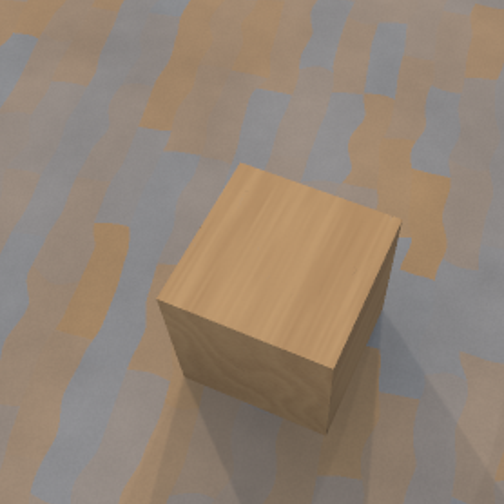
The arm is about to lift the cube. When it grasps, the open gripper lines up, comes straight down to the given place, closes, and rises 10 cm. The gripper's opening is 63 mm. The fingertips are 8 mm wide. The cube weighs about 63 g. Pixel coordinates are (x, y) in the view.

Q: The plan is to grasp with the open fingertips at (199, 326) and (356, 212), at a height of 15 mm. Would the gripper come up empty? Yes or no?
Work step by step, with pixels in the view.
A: Way in: a finger hits the cube at (167, 298).
Answer: Yes
